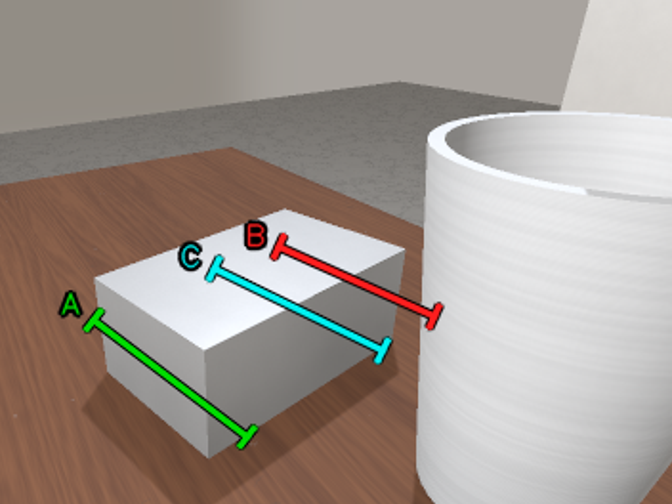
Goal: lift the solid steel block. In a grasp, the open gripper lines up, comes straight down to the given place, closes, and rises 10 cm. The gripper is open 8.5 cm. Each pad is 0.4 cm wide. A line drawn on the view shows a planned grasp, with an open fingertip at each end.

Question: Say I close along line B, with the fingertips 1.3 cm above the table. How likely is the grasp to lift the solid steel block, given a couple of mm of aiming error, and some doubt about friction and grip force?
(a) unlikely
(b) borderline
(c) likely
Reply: a
